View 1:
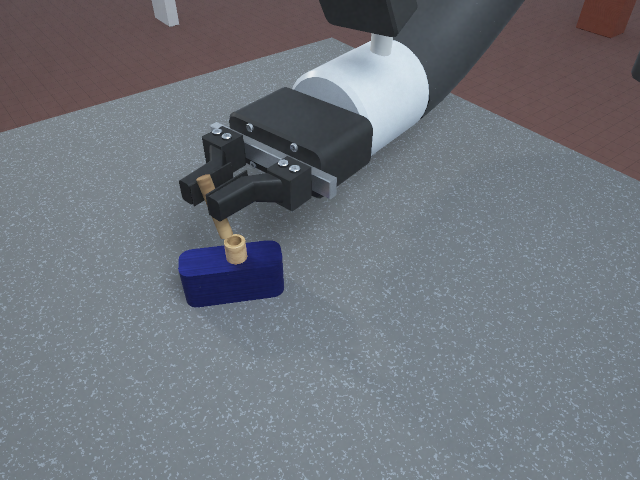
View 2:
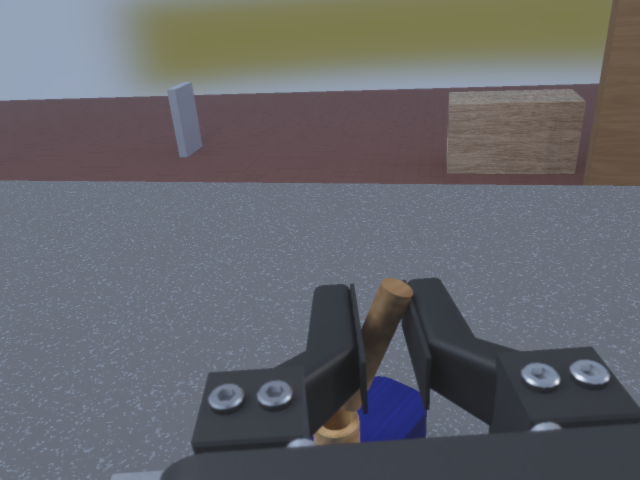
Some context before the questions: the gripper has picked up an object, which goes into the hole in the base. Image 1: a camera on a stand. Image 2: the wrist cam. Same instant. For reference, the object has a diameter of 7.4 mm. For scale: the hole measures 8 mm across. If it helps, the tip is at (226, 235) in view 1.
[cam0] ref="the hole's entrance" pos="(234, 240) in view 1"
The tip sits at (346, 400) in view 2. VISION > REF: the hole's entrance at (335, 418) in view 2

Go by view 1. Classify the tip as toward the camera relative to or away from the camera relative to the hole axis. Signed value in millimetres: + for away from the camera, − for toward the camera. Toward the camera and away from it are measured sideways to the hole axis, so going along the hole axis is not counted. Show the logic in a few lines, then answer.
View 1: tip at (226, 235), hole at (234, 240)
View 2: tip at (346, 400), hole at (335, 418)
Let g be the gap along the axis, d the offset away from view 1's camera, and s the offset to the right in view 1
s ≈ -3.7 mm
In view 1 it looks 3.4 mm out along the axis: 0.75 g + 0.66 d + 0.01 s = 3.4
In view 2 it looks 4.1 mm out along the axis: 0.71 g - 0.43 d - 0.56 s = 4.1
Solving: g = 3.6 mm, d = 1.2 mm
Answer: 1.2

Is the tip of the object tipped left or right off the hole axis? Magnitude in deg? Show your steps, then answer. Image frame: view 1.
Tip at (226, 235)
30 mm back along its center line: (206, 186)
If it were straight, that would be at (219, 191)
The difference has a component of 12.3 px left
At about 1.98 px/mm, that's 12.3 / 1.98 = 6.2 mm
Its top leans asin(6.2 / 30) = 12° that way, so its tip points right
Answer: 12° right

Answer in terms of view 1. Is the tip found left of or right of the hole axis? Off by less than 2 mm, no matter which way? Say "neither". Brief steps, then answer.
Tip at (226, 235), hole at (234, 240)
Gap along the axis ≈ 3.5 mm
Pushed straight in, it lands at (227, 240)
Its miss has a component of 6.8 px left
Scale that way ≈ 1.84 px/mm
Offset = 6.8 / 1.84 = 3.7 mm
Answer: Left

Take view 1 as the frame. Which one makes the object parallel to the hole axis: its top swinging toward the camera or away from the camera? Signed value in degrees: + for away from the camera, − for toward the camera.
-18
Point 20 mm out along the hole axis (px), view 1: (230, 212)
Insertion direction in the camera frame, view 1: [0.00, 0.74, 0.67]
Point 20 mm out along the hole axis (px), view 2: (331, 354)
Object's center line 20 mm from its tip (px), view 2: (374, 339)
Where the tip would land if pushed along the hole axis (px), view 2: (347, 411)
